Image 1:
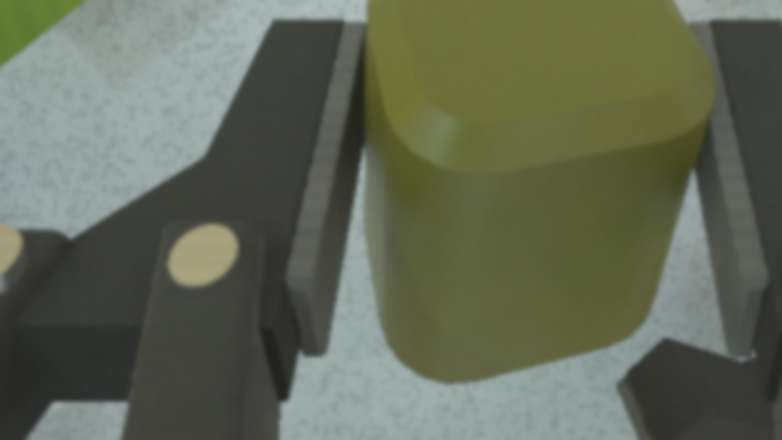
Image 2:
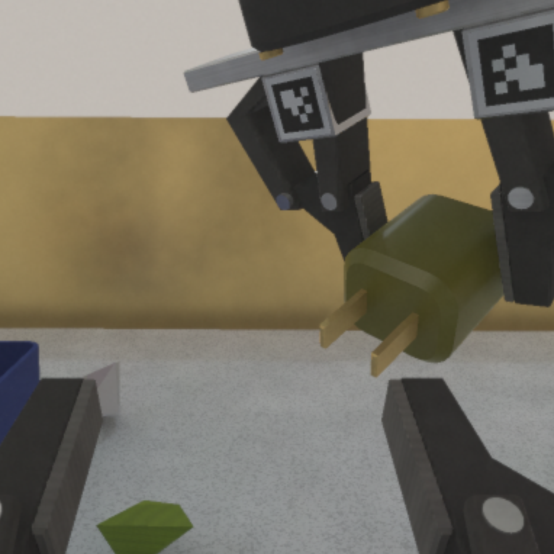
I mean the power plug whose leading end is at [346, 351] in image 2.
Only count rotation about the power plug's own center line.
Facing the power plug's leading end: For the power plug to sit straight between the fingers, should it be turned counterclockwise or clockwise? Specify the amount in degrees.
16.7 degrees counterclockwise
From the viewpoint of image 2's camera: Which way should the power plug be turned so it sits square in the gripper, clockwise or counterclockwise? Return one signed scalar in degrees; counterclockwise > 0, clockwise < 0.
+16.7
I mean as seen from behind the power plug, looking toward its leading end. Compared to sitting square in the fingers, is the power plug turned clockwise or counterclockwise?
counterclockwise
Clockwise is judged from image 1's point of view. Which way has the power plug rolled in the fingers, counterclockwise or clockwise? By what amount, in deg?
16.7 degrees counterclockwise
